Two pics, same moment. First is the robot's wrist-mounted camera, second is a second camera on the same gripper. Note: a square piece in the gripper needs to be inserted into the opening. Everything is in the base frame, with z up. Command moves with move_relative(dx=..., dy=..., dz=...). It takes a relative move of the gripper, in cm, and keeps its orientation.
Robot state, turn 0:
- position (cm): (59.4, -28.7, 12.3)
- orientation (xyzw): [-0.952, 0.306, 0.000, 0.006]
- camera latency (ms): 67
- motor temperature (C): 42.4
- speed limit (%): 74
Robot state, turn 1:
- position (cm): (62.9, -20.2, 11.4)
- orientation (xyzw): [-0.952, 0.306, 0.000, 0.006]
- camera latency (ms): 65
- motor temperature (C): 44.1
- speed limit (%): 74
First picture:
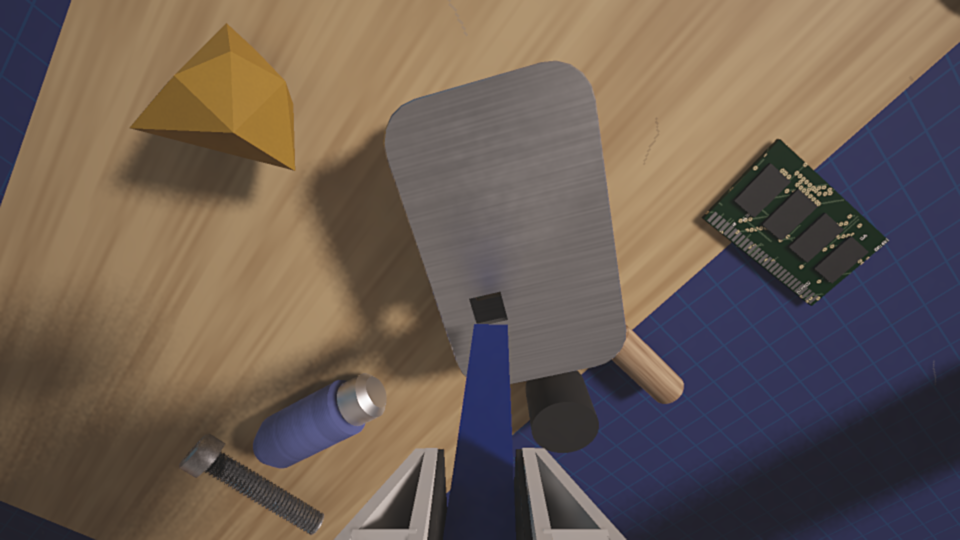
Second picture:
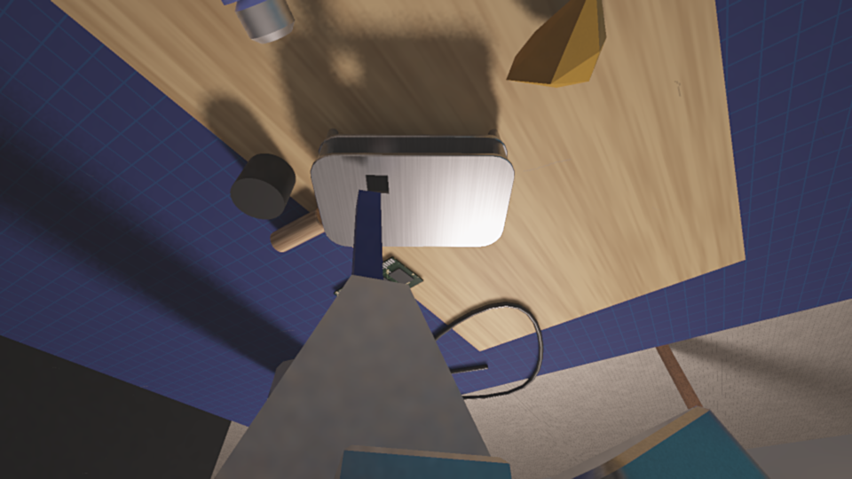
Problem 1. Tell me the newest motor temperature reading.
44.1 C
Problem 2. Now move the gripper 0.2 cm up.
move_relative(dx=0.0, dy=0.0, dz=0.2)
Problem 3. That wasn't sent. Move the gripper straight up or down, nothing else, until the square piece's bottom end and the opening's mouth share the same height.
move_relative(dx=0.0, dy=0.0, dz=-1.1)
